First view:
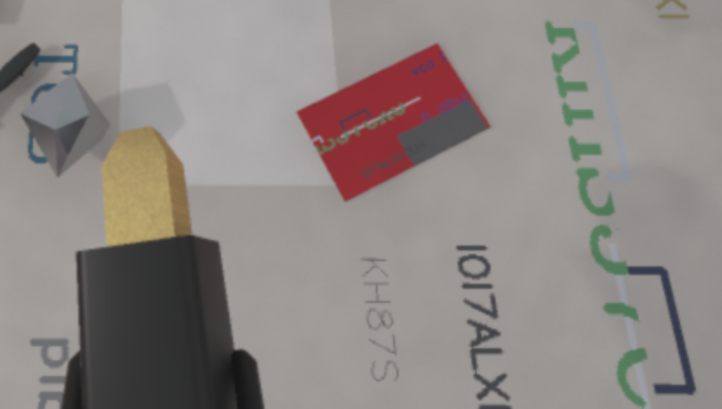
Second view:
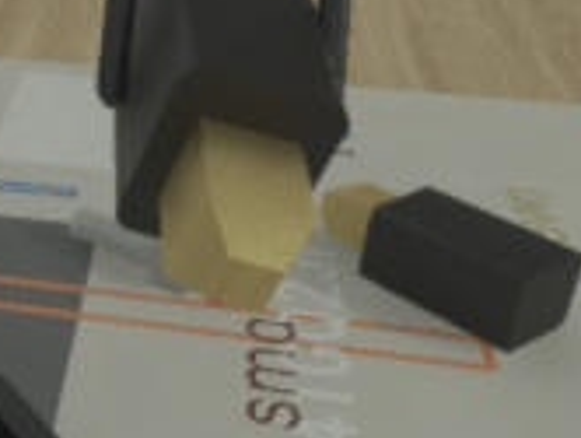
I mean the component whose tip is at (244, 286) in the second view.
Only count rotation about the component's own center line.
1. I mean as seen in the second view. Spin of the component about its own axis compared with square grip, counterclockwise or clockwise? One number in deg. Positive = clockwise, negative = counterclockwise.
18
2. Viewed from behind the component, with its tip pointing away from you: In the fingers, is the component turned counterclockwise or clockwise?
counterclockwise
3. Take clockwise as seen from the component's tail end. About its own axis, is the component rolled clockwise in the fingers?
no
